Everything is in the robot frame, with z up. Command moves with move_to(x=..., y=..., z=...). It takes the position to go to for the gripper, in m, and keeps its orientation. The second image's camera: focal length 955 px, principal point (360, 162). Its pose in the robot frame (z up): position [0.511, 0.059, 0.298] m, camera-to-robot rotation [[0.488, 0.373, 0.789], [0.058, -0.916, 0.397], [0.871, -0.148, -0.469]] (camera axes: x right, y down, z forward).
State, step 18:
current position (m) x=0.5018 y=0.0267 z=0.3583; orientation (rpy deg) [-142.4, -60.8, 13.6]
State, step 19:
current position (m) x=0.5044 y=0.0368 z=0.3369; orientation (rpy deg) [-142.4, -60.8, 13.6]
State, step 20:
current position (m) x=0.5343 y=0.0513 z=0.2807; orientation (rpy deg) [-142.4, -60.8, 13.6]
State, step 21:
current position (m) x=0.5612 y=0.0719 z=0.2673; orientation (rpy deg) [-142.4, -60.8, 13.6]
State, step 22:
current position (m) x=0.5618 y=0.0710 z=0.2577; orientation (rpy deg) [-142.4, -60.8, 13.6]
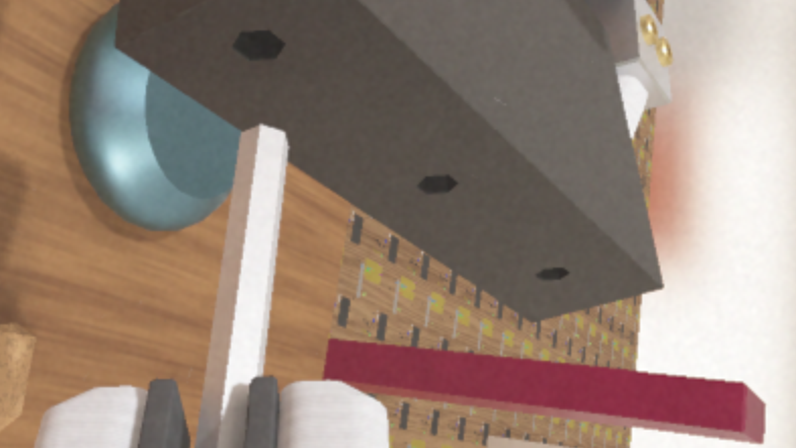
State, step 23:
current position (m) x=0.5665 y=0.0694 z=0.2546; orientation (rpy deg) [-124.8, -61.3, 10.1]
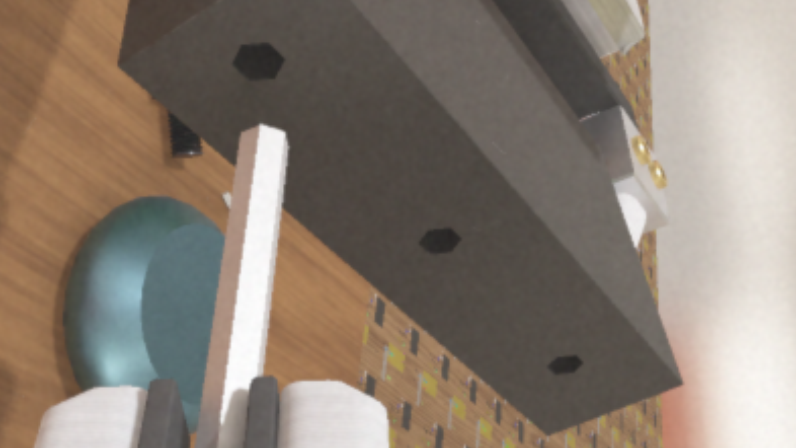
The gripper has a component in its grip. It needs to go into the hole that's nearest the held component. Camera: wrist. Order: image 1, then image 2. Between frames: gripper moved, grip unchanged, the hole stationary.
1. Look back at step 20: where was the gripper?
x=0.5343 y=0.0513 z=0.2807
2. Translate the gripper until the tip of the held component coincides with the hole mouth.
move_to(x=0.5678, y=0.0779, z=0.2519)
